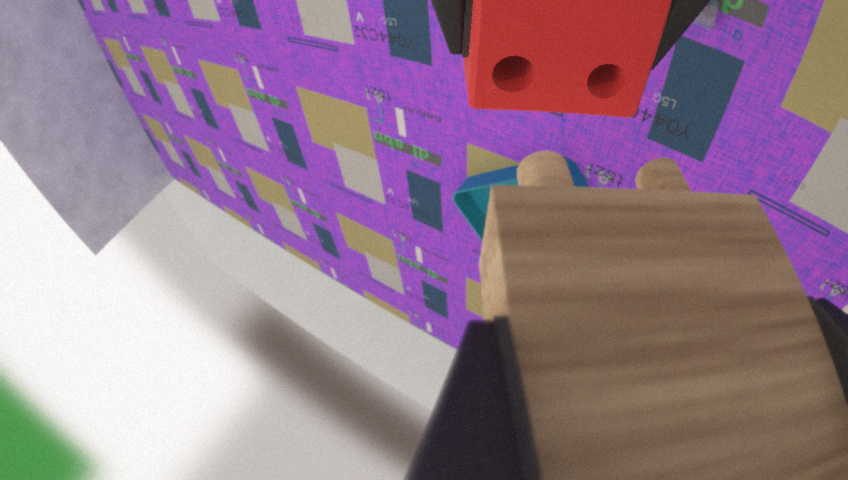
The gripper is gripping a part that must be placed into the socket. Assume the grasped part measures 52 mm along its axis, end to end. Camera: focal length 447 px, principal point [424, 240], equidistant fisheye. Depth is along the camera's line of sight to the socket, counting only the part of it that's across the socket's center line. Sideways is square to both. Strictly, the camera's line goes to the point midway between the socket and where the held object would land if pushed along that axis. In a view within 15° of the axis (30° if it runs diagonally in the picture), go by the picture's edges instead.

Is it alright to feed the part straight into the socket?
Yes. It's lined up and straight, so push it straight in.
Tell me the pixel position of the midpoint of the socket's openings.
[561, 77]
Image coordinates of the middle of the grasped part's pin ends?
[601, 170]
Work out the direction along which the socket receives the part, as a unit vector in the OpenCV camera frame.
[0.00, -0.78, 0.63]
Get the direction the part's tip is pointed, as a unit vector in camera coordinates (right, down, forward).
[0.00, -0.78, 0.63]
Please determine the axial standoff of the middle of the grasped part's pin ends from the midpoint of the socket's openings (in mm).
27 mm
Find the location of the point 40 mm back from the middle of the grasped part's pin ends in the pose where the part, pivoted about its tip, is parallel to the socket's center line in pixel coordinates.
[682, 442]
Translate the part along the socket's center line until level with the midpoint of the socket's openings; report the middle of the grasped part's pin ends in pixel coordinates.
[561, 77]
